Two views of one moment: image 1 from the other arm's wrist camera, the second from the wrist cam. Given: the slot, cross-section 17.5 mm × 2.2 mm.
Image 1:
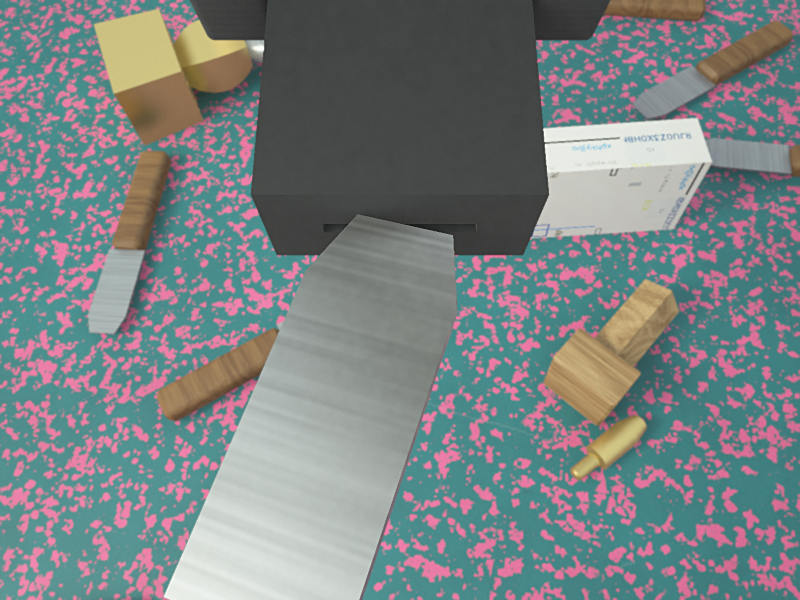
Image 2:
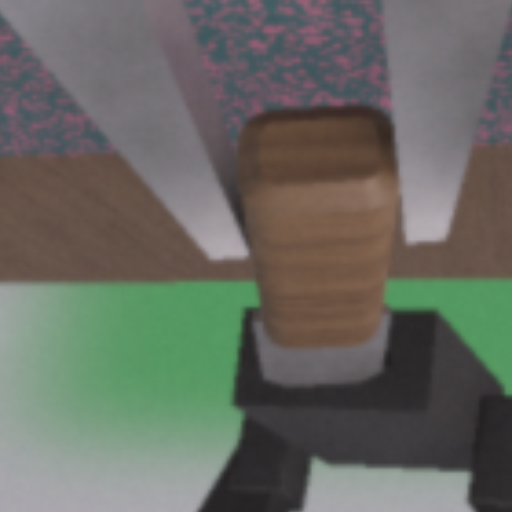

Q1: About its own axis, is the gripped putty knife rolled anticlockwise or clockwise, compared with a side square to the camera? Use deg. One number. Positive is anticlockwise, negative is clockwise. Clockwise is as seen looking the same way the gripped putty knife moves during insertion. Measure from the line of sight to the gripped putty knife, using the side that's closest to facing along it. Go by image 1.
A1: +19

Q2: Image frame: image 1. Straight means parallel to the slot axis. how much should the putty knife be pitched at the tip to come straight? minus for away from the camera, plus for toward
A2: +2°

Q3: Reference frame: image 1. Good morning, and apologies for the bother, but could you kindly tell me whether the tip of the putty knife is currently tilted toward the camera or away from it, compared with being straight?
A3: Away

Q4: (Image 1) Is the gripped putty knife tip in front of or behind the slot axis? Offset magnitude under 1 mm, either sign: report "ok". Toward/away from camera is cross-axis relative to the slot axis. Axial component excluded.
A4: in front

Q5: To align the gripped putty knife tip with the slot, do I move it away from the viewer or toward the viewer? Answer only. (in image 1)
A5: away

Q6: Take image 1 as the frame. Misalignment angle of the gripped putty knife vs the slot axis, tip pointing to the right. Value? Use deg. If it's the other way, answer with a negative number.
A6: +19

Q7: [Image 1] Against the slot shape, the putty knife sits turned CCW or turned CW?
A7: CCW

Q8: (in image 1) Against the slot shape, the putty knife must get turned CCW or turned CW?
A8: CW

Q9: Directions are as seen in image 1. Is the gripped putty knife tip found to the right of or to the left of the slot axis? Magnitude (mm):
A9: right, 0.5 mm
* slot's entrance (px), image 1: (399, 228)
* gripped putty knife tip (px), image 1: (404, 226)
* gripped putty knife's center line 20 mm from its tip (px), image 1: (337, 400)
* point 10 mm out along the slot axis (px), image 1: (399, 311)
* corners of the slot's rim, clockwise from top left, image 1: (321, 223), (478, 223), (475, 232), (324, 232)
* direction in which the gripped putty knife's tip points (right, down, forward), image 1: [0.33, -0.88, 0.35]
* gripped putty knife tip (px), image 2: (322, 382)
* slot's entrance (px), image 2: (332, 358)
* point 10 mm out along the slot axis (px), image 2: (310, 339)
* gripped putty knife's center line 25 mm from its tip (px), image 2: (321, 343)
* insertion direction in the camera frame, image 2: [0.32, 0.26, 0.91]
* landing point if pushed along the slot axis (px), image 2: (326, 385)
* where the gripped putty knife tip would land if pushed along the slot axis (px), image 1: (404, 210)

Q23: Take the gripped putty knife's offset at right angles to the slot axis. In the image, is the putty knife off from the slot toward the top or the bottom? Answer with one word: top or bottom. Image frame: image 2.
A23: bottom

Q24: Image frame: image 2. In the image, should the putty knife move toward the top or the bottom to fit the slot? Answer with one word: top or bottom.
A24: top
